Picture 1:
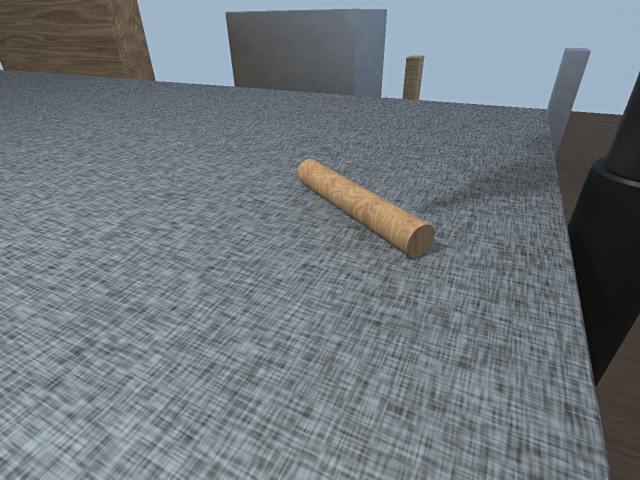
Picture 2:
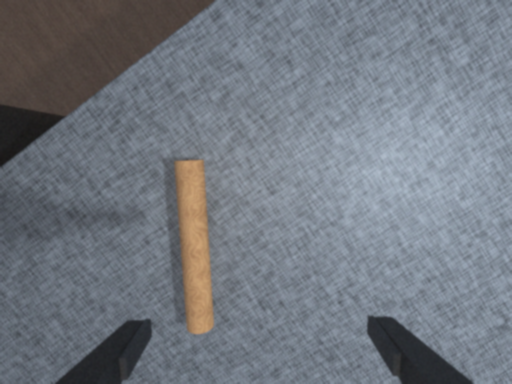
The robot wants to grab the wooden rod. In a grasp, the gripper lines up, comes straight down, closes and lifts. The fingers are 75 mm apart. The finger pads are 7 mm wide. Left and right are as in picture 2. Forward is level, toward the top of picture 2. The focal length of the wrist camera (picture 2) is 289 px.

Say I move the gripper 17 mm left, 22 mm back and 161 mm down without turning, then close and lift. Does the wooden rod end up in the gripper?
No
